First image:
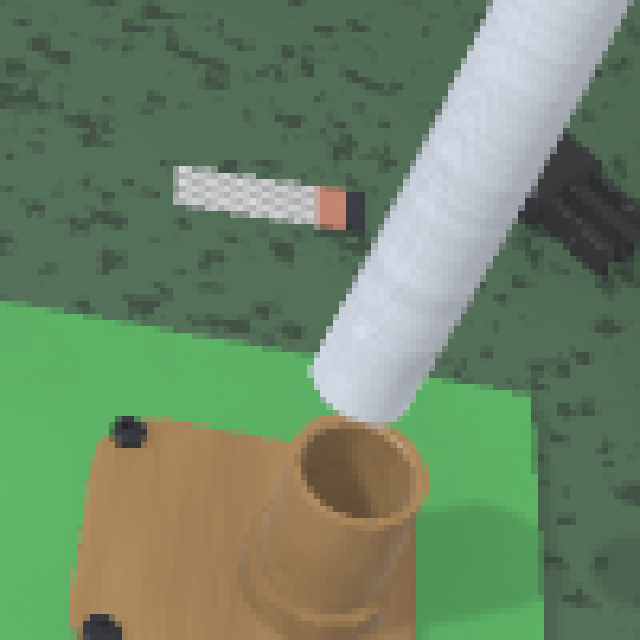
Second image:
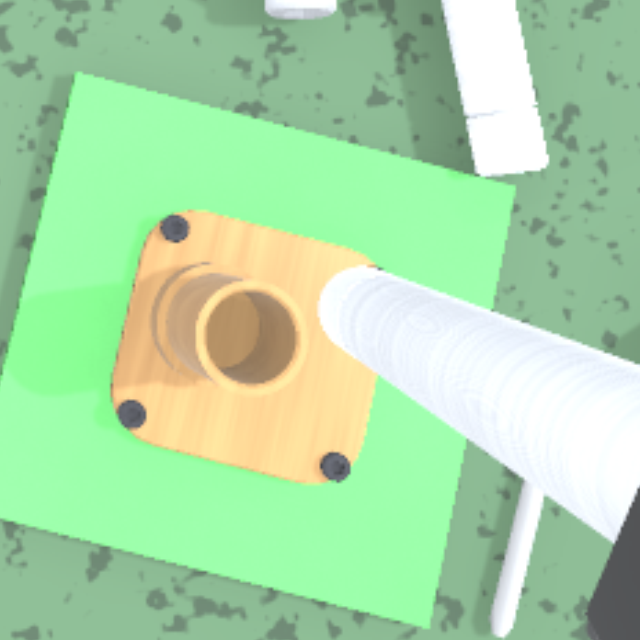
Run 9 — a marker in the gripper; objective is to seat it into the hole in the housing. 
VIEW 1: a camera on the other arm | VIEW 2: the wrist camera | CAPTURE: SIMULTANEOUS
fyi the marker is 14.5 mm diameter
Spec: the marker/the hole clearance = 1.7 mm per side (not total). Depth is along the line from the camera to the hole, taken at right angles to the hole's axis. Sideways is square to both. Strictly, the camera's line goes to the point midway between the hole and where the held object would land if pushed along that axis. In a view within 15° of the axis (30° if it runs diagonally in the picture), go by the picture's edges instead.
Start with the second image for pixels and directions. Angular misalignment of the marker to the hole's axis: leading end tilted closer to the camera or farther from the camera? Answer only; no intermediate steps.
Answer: farther
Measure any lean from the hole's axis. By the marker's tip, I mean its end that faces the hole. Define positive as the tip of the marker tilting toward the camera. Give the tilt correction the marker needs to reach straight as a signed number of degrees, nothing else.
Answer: 8
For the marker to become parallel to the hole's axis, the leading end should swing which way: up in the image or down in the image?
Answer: down
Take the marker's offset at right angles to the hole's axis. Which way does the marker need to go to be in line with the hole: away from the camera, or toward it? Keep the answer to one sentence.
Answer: It needs to go toward the camera.
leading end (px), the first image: [357, 390]
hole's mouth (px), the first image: [359, 469]
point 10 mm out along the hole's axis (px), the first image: [376, 427]
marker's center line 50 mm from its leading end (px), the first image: [510, 102]
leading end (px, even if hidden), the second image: [361, 309]
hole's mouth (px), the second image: [251, 337]
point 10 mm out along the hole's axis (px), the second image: [269, 344]
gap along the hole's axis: 27.7 mm
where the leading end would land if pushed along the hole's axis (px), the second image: [299, 296]
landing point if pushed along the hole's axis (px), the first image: [310, 513]
